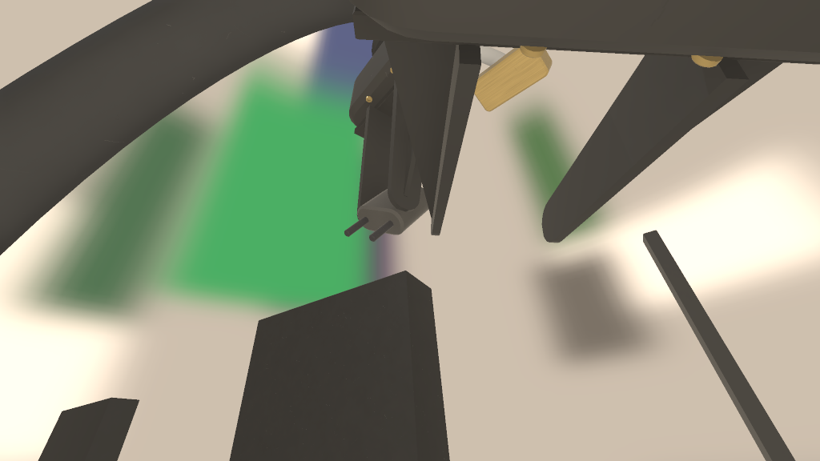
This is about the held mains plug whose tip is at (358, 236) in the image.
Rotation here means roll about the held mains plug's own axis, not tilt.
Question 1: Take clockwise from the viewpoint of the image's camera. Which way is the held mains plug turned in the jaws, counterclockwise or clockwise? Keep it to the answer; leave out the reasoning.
clockwise
